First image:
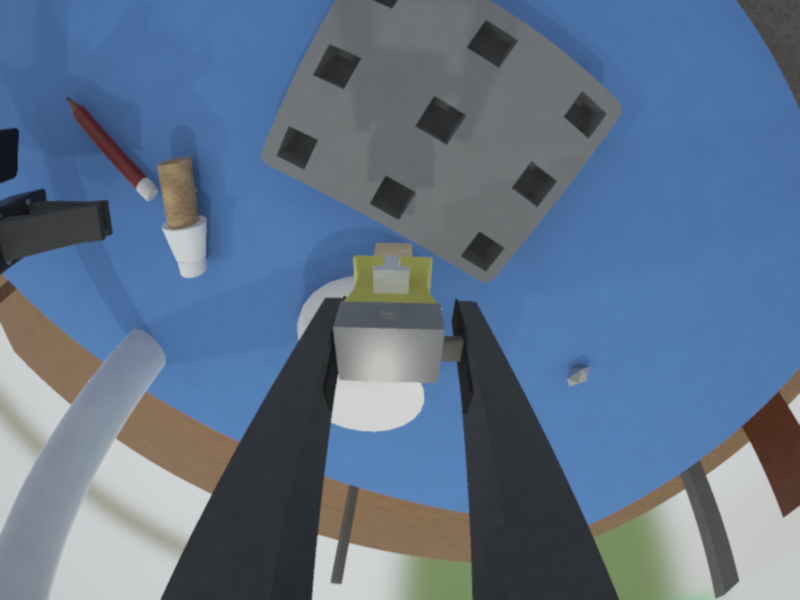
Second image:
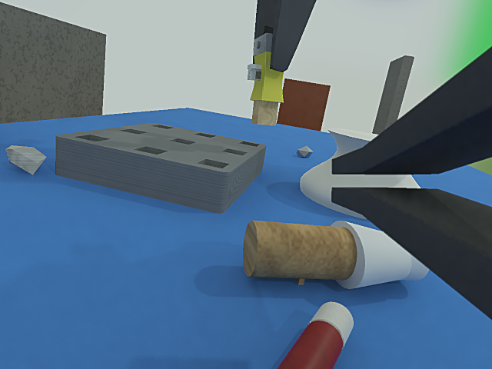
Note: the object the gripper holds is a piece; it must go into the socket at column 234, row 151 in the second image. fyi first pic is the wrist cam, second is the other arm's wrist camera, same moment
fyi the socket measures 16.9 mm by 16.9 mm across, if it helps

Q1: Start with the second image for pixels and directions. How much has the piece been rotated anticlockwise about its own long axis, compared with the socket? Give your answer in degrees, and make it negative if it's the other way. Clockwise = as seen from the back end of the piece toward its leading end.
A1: 28
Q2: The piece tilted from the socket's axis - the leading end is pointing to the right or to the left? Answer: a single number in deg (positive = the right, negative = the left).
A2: 4
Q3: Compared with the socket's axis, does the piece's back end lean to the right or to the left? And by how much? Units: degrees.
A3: 4 degrees left
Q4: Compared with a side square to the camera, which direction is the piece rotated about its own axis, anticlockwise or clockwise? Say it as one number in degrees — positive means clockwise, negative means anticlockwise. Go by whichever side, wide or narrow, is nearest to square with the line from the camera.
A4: -19
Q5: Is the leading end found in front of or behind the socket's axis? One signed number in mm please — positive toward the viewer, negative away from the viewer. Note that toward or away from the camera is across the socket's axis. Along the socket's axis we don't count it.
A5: -9.4
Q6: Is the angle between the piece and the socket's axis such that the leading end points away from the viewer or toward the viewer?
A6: Toward
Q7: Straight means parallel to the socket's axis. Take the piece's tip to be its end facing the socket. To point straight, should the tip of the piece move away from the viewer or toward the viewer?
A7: away
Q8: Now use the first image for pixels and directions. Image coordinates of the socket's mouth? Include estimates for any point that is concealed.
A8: (392, 198)
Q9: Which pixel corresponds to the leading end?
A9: (393, 258)
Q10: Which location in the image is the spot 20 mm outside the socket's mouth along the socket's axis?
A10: (387, 211)
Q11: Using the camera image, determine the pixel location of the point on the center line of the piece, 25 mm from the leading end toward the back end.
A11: (392, 285)
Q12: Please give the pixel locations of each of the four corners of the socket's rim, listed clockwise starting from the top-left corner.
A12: (385, 175), (416, 192), (398, 220), (369, 203)
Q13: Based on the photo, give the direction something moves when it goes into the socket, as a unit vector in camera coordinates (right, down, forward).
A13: [0.09, -0.56, 0.82]
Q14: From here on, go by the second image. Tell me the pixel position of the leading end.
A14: (263, 124)
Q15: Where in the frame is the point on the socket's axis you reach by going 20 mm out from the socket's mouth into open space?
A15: (238, 126)
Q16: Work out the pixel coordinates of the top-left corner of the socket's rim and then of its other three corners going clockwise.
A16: (221, 151), (227, 148), (247, 152), (242, 155)
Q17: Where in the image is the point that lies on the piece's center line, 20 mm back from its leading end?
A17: (266, 99)
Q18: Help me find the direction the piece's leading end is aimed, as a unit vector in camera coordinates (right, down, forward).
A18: [-0.10, 0.97, 0.20]
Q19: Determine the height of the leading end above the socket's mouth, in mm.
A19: 24.0
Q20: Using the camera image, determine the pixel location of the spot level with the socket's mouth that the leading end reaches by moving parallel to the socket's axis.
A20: (258, 153)
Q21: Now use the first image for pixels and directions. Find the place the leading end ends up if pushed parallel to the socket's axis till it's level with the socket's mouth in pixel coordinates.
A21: (398, 237)
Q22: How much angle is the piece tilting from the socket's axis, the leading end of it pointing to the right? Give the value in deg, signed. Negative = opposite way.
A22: -4
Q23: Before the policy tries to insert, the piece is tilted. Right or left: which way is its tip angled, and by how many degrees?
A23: Left, 4 degrees
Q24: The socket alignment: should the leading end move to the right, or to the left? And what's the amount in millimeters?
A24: 8.6 mm left
